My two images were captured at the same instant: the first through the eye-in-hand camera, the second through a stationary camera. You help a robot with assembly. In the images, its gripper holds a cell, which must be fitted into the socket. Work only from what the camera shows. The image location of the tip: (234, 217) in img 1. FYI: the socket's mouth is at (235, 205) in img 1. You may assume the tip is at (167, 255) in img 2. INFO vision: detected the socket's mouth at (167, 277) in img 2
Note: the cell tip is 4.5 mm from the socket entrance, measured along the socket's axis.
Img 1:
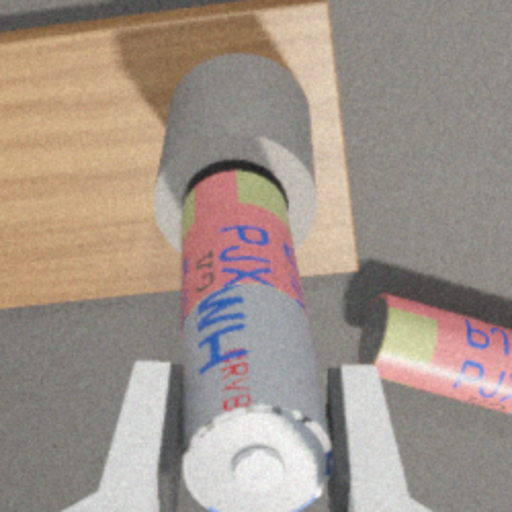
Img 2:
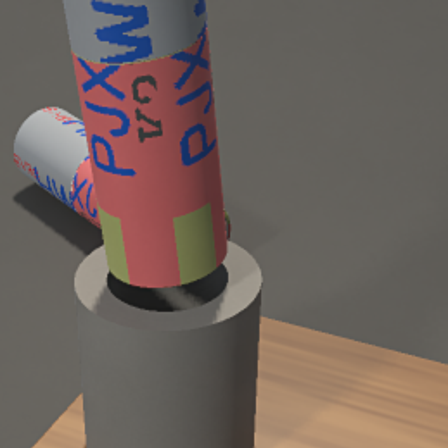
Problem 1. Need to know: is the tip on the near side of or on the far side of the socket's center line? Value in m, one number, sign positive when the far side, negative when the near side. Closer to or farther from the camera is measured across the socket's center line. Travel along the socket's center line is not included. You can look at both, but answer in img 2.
0.0000
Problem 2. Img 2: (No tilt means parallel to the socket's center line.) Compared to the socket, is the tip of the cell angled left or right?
Right.
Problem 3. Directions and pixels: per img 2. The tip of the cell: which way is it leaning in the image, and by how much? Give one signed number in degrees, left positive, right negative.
-6°
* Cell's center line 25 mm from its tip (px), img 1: (241, 287)
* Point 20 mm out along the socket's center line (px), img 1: (232, 263)
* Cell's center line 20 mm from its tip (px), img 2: (153, 152)
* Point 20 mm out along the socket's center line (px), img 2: (165, 175)
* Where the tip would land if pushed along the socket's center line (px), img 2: (167, 277)
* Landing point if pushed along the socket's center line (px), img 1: (235, 205)
